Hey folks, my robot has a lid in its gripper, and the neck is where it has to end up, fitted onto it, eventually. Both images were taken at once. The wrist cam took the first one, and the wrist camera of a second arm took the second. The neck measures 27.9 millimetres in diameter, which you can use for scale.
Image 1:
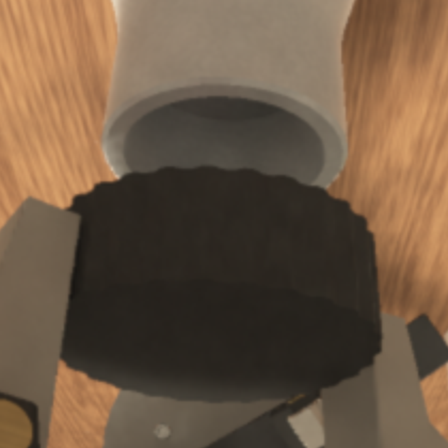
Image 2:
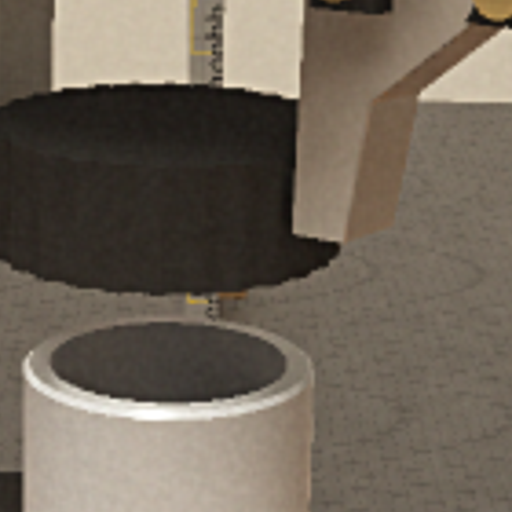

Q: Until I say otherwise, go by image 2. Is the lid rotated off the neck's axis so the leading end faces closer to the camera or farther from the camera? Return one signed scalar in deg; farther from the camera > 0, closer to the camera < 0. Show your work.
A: If it were straight, the lid would be seen about 73° from end-on
It's seen about 73° from end-on
Its tail end leans 73 - 73 = 0°
Answer: 0
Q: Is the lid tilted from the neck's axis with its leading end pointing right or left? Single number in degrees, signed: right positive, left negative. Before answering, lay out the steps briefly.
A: Leading end at (163, 240)
10 mm back along its center line: (165, 137)
If it were straight, that would be at (164, 137)
The difference has a component of 0.6 px right
At about 10.73 px/mm, that's 0.6 / 10.73 = 0.1 mm
Its tail end leans asin(0.1 / 10) = 1° that way, so its leading end points left
Answer: -1
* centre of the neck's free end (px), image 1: (224, 158)
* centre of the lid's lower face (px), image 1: (213, 252)
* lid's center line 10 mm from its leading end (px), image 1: (210, 338)
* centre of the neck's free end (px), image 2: (168, 360)
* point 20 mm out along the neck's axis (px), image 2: (171, 158)
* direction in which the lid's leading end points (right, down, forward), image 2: [-0.02, 0.97, 0.26]
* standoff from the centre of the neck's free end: 12.1 mm
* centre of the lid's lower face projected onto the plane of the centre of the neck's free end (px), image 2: (162, 361)
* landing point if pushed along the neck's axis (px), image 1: (218, 159)
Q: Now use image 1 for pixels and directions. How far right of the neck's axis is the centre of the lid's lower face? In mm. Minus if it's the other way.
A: -0.6
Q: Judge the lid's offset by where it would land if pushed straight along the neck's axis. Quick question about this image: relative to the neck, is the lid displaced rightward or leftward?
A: It's displaced leftward.
